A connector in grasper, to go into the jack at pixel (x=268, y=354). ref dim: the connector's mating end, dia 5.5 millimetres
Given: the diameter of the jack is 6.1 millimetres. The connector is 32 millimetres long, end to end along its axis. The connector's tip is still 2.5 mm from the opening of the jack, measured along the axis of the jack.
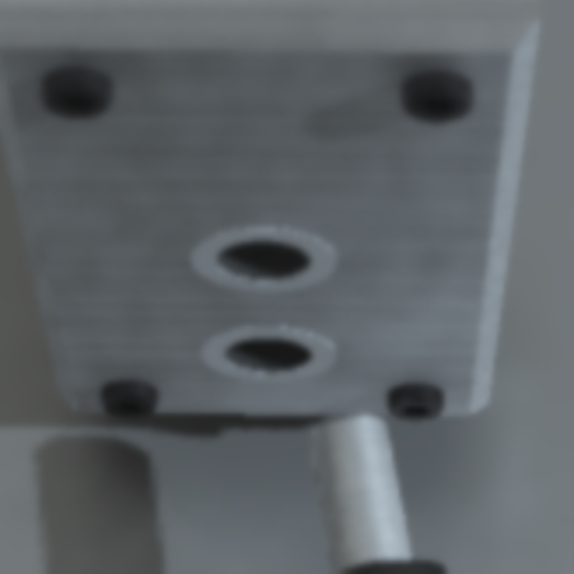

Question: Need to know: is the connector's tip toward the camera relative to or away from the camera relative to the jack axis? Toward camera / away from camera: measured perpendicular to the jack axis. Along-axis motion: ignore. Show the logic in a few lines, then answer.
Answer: Tip at (345, 421), jack at (268, 354)
Gap along the axis ≈ 2.5 mm
Pushed straight in, it lands at (346, 386)
Its miss has a component of 30.1 px away from the camera
Scale that way ≈ 5.72 px/mm
Offset = 30.1 / 5.72 = 5.3 mm
Answer: away

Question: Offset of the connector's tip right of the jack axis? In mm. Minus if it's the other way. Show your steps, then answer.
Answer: Tip at (345, 421), jack at (268, 354)
Gap along the axis ≈ 2.5 mm
Pushed straight in, it lands at (346, 386)
Its miss has a component of 78.1 px right
Scale that way ≈ 14.37 px/mm
Offset = 78.1 / 14.37 = 5.4 mm
Answer: 5.4

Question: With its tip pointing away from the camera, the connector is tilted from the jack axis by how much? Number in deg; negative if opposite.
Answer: -1
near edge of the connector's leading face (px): (346, 411)
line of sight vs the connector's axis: 70°
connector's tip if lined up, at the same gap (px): (267, 390)
